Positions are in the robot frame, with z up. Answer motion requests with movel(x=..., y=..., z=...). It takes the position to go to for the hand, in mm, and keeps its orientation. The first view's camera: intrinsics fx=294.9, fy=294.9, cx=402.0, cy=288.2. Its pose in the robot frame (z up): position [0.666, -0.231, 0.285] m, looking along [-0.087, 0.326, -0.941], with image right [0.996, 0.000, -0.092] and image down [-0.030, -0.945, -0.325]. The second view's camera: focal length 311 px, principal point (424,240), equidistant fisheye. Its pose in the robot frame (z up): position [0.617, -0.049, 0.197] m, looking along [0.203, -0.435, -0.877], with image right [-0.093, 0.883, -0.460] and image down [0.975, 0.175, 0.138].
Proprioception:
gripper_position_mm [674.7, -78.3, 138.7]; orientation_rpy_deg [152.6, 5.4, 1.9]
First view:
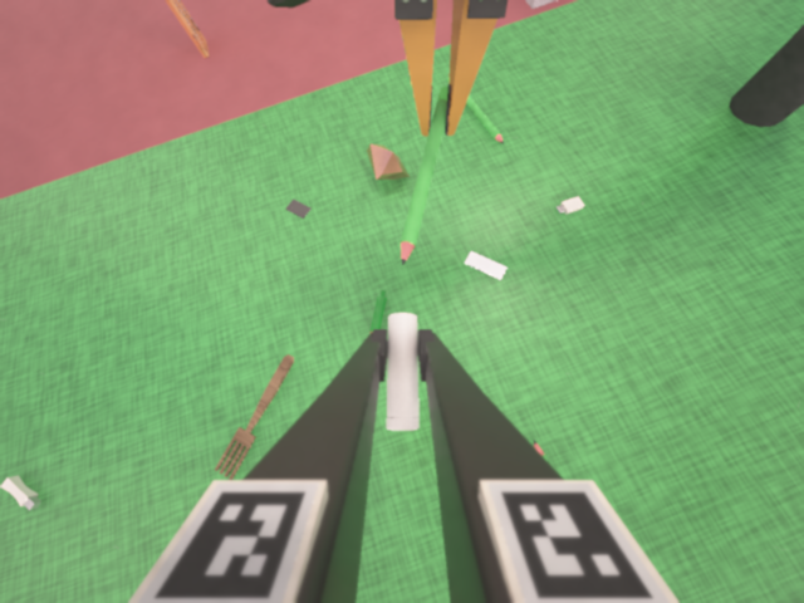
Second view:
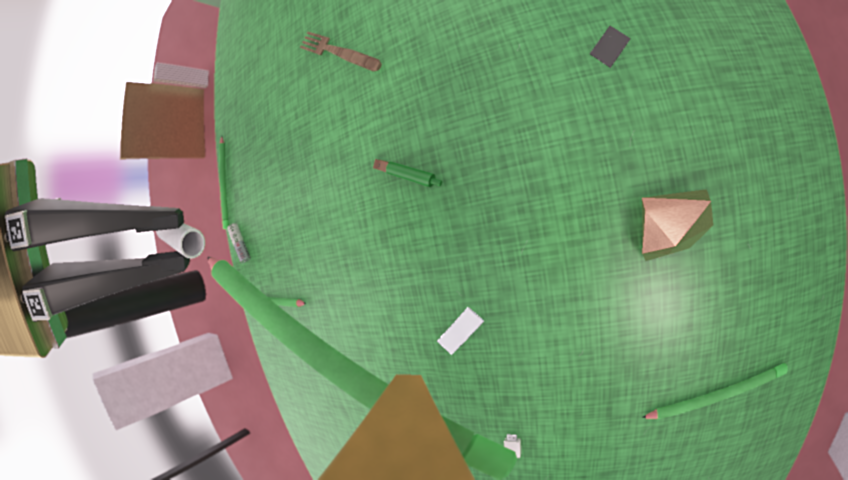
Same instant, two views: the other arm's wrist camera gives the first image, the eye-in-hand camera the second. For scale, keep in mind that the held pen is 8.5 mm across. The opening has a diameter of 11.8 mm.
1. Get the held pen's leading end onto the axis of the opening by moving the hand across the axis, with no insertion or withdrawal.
movel(x=674.5, y=-78.3, z=135.9)
